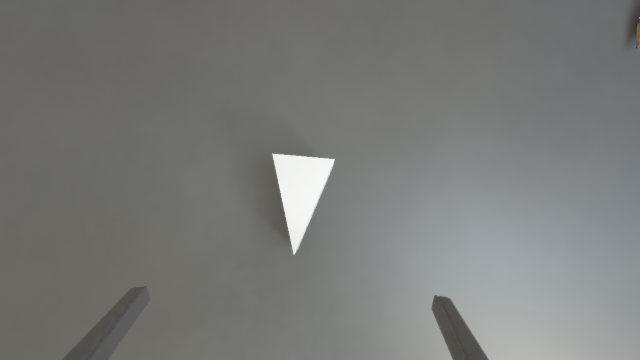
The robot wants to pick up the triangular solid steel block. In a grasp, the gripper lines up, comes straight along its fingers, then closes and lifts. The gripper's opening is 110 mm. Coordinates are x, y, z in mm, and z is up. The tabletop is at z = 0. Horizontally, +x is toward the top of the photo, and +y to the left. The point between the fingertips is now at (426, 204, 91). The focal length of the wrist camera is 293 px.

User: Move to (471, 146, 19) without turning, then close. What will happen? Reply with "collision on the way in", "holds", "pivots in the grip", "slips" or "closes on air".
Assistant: collision on the way in

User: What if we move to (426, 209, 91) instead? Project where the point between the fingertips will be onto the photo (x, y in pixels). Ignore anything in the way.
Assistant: (278, 297)

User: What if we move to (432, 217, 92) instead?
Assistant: (259, 279)

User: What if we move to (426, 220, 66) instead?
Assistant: (262, 282)

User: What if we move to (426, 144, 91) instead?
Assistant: (445, 297)
